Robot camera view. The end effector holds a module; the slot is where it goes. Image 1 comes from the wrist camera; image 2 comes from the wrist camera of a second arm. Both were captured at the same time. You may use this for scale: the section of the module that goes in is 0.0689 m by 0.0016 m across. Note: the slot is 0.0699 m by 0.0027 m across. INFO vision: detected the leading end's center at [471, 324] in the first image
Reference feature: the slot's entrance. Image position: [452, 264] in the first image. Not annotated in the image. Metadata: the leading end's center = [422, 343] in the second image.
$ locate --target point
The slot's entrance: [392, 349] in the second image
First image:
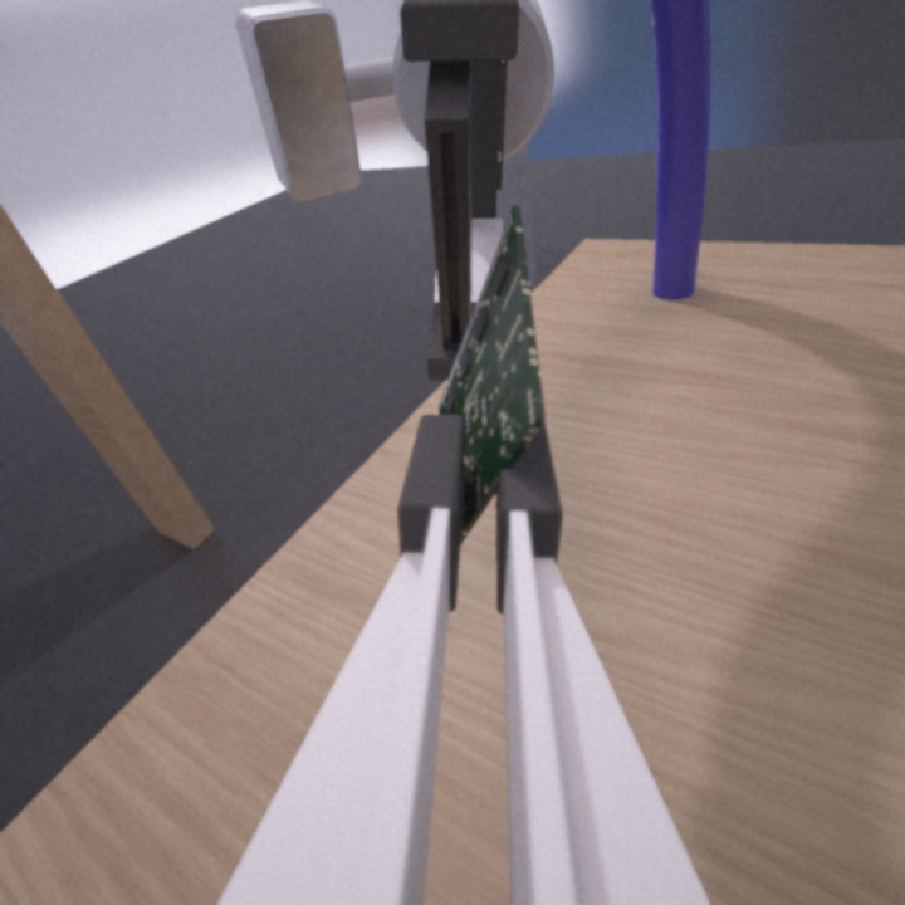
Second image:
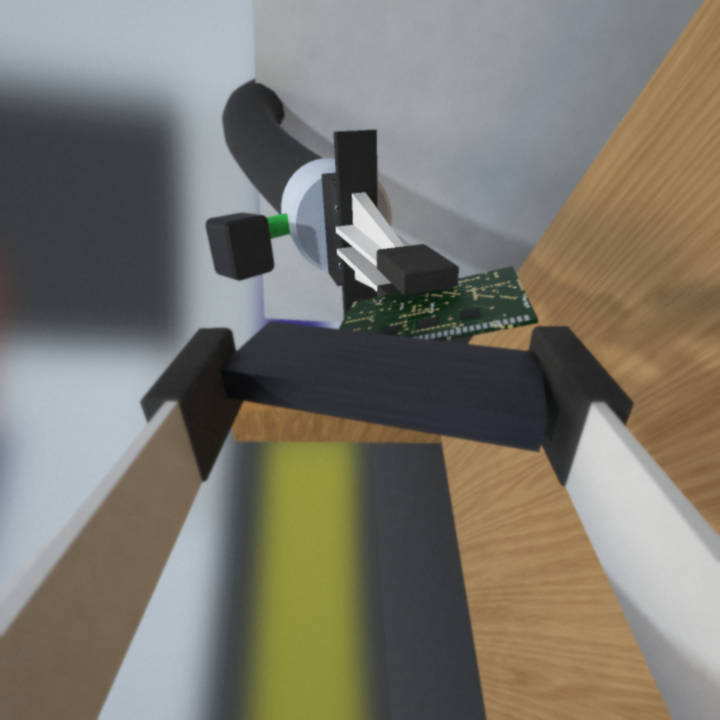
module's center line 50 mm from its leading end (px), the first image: [476, 493]
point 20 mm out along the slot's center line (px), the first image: [449, 324]
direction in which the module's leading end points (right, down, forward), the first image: [0.00, -0.84, 0.54]
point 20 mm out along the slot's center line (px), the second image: [407, 319]
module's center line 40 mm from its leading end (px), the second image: [427, 299]
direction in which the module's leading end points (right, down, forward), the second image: [-0.18, 0.47, -0.86]
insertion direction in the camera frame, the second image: [-0.29, 0.50, -0.82]
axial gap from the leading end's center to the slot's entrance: 15.2 mm
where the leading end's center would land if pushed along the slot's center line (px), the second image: [413, 367]
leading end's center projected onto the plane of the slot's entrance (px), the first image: [472, 280]
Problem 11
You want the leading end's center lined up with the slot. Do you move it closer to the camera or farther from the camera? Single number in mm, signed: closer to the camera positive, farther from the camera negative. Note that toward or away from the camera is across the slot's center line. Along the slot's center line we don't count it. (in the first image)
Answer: 5.7
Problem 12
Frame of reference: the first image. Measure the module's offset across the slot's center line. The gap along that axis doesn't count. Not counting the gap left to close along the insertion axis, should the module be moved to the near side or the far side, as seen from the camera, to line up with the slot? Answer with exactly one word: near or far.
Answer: near
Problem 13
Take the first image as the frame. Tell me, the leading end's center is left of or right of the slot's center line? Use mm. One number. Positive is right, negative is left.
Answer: 5.6
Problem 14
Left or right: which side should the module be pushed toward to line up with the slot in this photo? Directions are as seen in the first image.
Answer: left
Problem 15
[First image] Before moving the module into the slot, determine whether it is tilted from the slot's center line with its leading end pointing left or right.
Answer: left
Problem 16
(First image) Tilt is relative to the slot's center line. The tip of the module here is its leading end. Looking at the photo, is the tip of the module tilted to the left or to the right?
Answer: To the left.
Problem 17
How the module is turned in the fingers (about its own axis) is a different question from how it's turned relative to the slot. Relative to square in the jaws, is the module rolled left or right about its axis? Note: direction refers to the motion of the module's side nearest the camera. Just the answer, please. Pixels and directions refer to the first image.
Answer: right
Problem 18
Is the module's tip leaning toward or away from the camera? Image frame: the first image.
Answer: It's leaning away from the camera.
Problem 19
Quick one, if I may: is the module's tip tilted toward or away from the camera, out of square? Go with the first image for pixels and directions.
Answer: Away
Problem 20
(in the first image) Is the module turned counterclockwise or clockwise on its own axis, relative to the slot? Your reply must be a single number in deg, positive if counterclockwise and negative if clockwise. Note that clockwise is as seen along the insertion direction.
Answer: -16
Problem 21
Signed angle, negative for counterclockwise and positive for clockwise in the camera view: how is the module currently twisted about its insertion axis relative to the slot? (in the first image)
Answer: 16°
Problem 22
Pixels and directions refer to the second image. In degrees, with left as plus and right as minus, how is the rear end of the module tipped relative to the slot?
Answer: +6°
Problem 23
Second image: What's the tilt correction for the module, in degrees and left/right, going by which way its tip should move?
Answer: 6° left
